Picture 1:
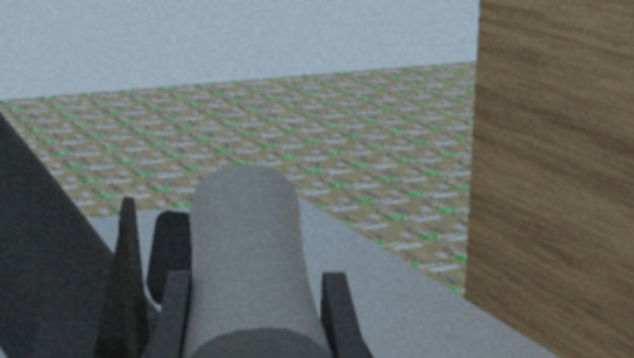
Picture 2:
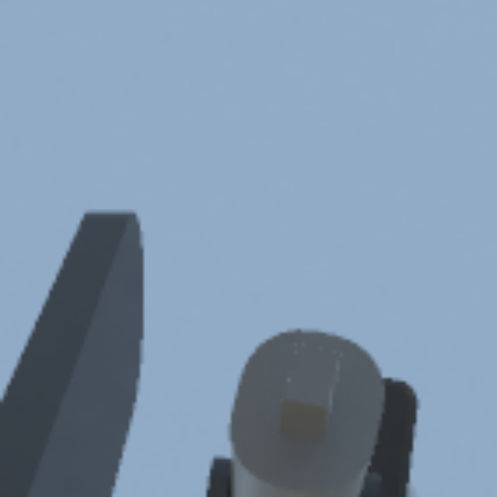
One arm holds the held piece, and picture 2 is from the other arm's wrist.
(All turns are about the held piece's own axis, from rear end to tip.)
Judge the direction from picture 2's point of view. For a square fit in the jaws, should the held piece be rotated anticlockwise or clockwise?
anticlockwise
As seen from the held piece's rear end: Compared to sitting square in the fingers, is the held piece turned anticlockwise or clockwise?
anticlockwise
